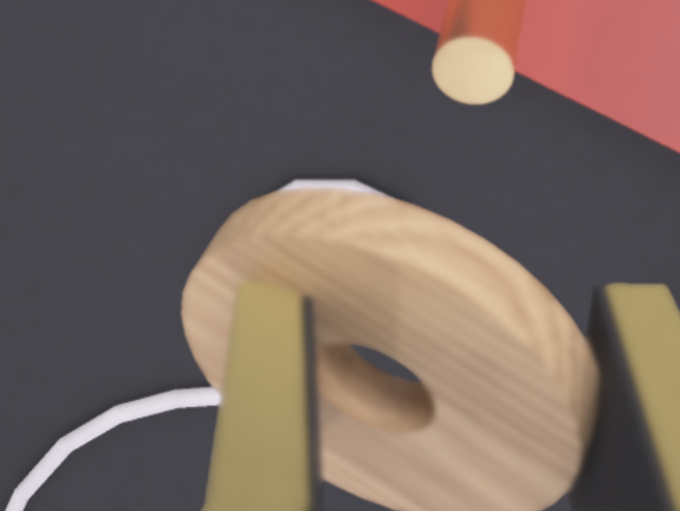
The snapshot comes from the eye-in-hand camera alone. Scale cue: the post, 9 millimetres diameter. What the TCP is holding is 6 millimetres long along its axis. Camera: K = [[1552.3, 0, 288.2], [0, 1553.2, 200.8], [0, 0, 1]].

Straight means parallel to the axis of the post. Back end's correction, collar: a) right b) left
a
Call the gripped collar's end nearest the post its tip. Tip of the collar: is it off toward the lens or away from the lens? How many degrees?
Toward the lens, 9.3°
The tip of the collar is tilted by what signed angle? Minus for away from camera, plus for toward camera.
+9.3°
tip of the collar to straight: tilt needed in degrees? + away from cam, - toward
+9.3°
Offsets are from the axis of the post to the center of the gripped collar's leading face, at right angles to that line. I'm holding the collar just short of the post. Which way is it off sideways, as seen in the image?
Left.
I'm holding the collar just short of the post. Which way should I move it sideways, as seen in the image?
Right.
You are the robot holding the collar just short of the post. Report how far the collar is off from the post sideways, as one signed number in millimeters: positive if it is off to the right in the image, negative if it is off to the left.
-1.6 mm
